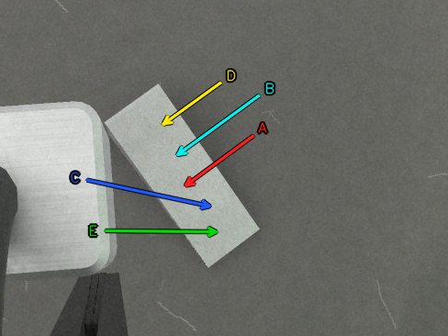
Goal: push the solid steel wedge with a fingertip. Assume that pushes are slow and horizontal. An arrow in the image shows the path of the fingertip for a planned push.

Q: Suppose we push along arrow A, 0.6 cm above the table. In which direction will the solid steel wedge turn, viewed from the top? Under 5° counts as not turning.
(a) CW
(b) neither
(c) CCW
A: a

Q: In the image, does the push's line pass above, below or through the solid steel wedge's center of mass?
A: Below it

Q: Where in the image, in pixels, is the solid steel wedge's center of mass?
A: [169, 160]

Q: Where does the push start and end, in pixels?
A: From [253, 136] to [186, 185]
